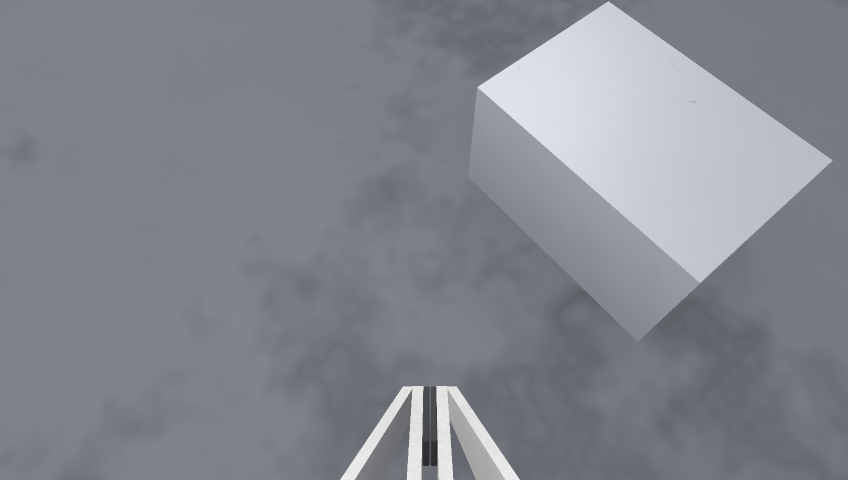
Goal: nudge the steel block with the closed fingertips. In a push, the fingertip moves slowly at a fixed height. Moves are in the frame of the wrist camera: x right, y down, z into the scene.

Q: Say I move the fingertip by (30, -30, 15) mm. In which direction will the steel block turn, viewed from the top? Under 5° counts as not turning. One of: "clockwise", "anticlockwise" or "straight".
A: straight
